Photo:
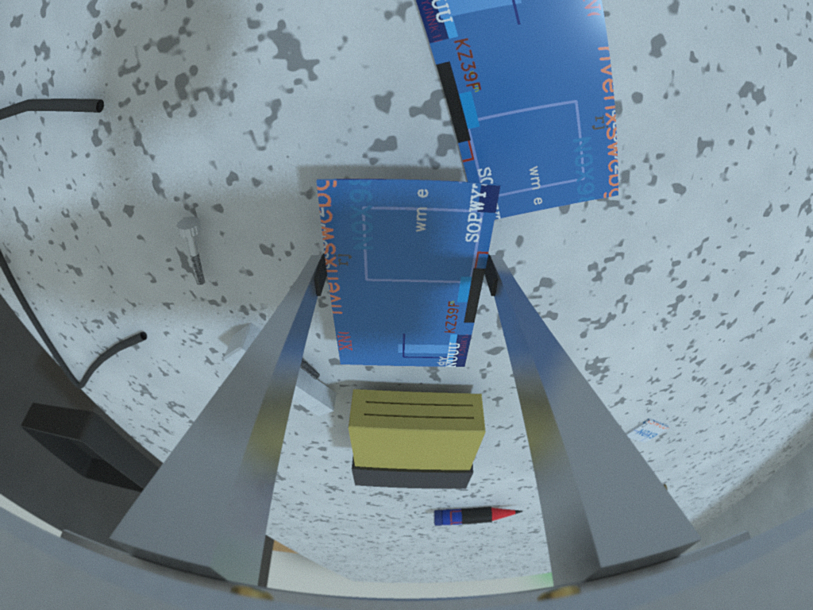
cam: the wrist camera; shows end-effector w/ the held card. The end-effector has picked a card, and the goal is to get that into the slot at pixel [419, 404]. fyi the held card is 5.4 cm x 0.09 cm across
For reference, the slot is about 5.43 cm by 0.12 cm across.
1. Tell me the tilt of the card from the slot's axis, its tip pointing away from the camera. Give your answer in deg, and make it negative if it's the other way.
1

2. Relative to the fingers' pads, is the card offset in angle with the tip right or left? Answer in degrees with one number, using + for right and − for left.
-1

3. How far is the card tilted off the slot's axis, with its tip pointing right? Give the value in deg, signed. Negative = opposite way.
0

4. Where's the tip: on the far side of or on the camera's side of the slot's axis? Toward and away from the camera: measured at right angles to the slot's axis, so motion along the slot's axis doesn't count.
Camera's side

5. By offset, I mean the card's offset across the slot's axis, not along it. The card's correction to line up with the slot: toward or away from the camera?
Away

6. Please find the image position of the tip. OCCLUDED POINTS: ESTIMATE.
[402, 365]

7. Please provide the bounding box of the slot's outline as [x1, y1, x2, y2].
[367, 400, 470, 406]

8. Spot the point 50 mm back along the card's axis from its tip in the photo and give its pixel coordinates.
[405, 275]

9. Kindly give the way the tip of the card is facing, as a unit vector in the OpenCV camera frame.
[-0.03, 0.72, 0.69]

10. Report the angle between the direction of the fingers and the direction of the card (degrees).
83°

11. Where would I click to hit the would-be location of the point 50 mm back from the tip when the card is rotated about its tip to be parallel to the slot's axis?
[406, 274]

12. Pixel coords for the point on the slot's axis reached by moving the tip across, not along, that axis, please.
[424, 362]

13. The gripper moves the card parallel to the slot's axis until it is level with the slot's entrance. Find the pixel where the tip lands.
[400, 406]

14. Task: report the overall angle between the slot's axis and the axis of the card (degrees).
1°
